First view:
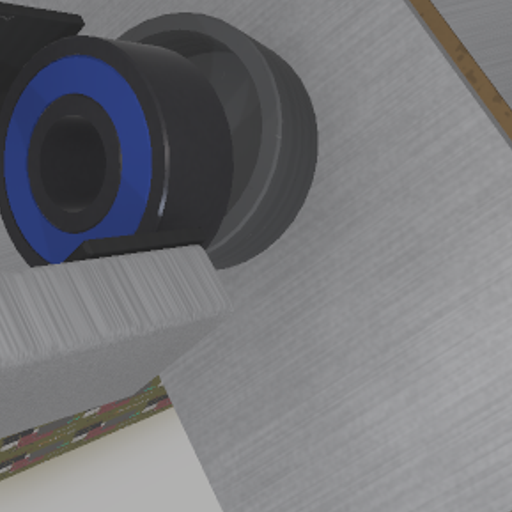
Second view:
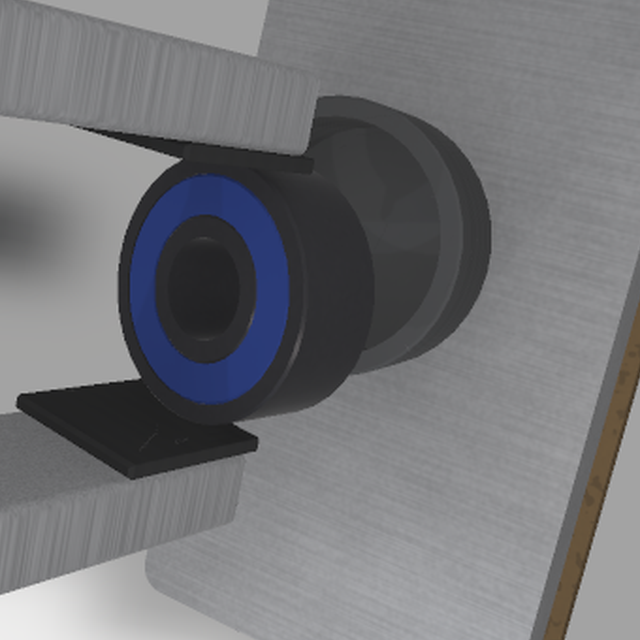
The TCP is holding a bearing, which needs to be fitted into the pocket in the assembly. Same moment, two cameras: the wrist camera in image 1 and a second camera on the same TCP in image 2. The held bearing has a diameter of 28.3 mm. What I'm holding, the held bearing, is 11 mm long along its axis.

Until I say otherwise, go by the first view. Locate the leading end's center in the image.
[140, 163]
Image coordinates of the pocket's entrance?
[163, 136]
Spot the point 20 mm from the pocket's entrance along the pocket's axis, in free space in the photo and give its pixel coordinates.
[67, 102]
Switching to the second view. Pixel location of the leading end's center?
[274, 288]
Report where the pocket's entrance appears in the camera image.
[327, 236]
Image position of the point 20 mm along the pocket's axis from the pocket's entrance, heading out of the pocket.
[239, 232]
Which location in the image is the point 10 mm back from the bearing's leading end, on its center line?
[209, 289]
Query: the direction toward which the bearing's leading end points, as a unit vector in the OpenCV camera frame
[0.59, 0.00, 0.81]
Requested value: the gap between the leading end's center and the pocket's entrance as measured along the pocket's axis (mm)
9.7 mm
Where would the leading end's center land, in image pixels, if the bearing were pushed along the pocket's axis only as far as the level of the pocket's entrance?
[314, 285]
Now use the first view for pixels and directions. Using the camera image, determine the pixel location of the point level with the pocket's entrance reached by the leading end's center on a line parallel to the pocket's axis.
[182, 175]
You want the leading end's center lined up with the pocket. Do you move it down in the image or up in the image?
up
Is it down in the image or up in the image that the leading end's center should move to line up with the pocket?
up
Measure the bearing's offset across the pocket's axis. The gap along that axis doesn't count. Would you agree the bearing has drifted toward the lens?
Yes
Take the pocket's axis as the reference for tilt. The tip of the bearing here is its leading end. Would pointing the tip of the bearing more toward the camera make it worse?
Yes
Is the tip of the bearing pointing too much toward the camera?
Yes
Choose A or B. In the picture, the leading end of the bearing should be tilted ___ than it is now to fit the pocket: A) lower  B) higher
A
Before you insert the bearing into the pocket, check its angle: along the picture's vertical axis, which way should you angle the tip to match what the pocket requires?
Down
